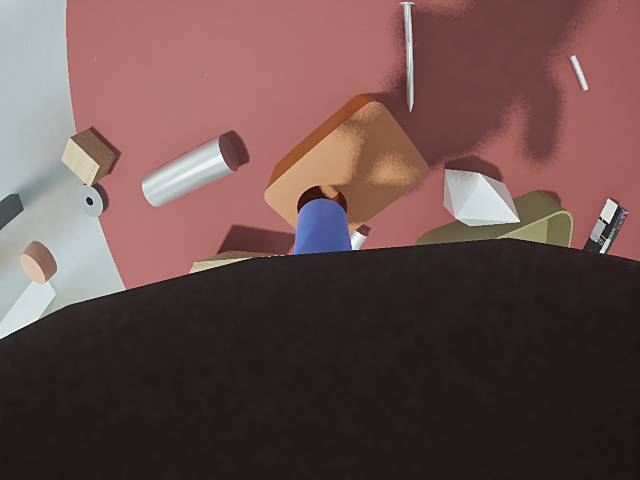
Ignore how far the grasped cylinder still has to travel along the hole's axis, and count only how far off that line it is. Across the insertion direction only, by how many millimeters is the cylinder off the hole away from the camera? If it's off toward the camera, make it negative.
-1 mm
